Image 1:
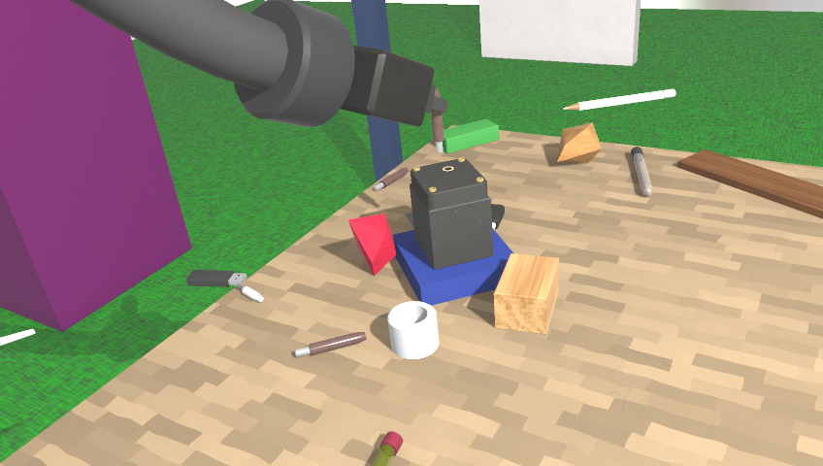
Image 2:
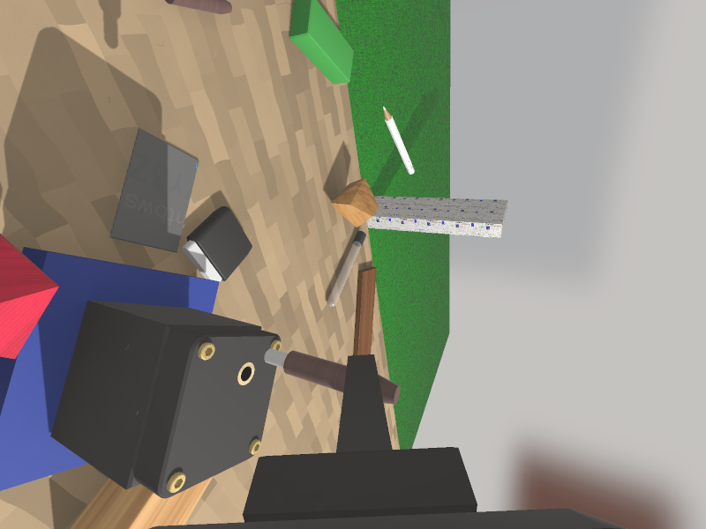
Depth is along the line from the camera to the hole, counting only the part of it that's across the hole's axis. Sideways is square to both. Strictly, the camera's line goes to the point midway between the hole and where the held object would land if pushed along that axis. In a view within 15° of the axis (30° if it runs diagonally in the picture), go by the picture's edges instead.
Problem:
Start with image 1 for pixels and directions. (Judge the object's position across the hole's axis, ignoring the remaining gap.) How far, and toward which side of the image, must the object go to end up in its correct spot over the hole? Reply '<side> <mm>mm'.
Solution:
right 5.7mm
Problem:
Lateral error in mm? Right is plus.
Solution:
-5.7 mm
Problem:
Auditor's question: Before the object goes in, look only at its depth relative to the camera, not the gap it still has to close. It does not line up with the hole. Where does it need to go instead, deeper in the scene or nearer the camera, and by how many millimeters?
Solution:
Nearer the camera, 8.9 mm
